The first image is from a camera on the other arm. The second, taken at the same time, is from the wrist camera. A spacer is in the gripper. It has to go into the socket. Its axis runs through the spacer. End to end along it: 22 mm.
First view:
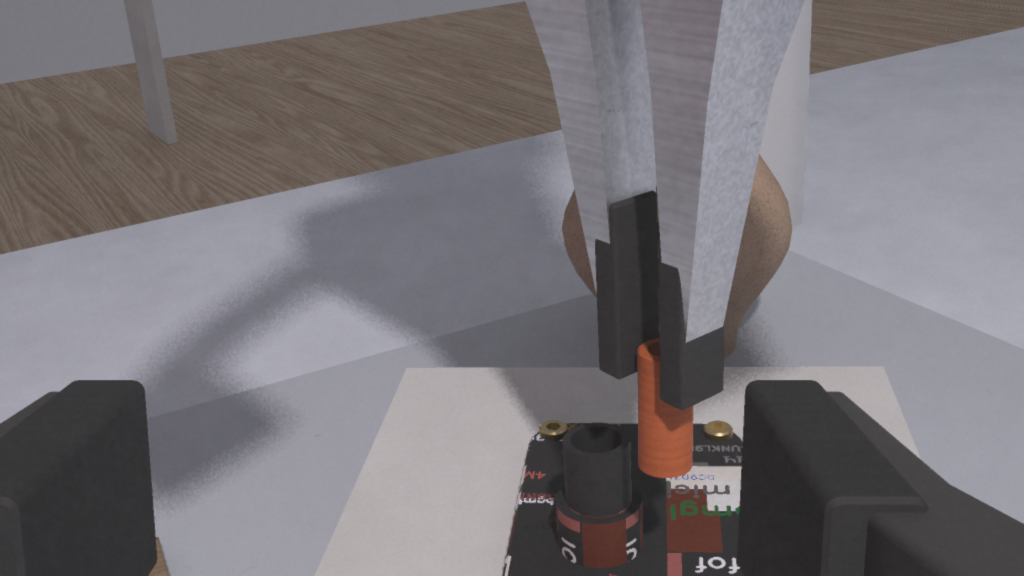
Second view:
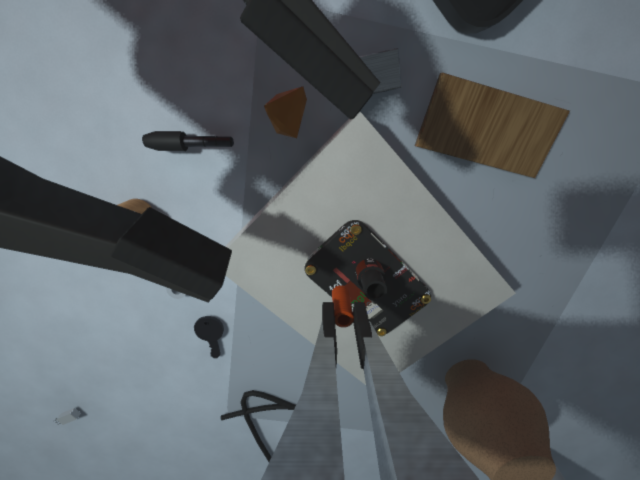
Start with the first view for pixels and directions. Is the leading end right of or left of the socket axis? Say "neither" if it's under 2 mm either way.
right

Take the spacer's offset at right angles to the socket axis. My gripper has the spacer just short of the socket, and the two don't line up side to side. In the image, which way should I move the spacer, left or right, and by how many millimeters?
Left, 12.3 mm

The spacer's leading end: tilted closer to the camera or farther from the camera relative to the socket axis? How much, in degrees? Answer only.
closer, 1°

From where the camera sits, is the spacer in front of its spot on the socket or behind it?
in front

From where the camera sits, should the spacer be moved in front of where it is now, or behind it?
behind
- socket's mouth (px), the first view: (596,439)
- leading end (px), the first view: (665,463)
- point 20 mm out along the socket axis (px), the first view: (592,344)
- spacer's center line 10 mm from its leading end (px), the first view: (665,412)
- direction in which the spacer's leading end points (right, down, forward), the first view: [0.04, 0.93, 0.37]
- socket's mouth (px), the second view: (375,291)
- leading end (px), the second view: (340,292)
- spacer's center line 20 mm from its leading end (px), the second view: (343,317)
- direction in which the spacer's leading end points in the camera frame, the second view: [-0.02, -0.40, 0.92]
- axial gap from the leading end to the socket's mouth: 4.1 mm
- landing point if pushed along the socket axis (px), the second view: (340,288)
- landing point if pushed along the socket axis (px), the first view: (665,483)

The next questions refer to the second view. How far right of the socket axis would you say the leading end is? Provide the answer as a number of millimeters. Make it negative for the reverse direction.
-18.7

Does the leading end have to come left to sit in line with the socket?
no
